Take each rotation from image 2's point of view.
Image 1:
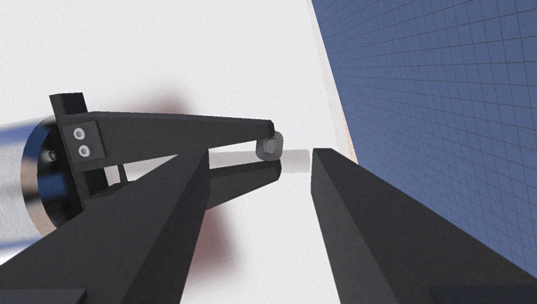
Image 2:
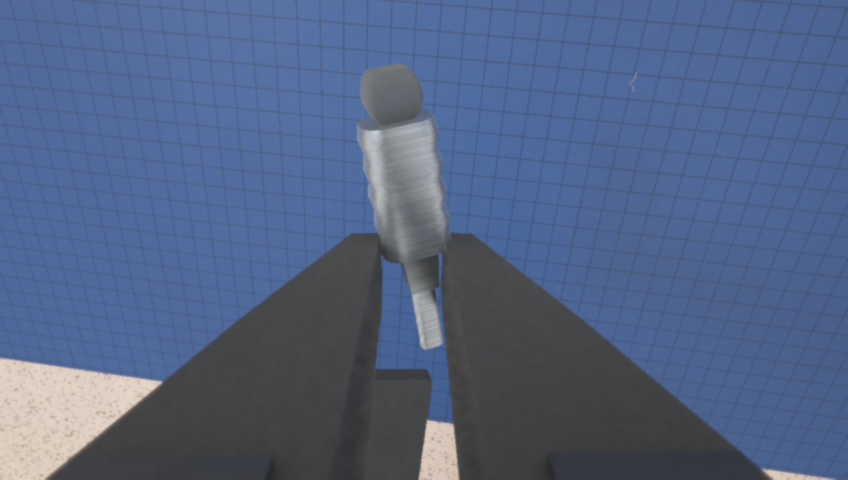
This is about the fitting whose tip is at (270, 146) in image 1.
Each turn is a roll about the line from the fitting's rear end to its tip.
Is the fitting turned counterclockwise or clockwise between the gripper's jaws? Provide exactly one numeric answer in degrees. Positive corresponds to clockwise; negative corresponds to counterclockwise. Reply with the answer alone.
-17

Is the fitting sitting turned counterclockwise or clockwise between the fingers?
Counterclockwise
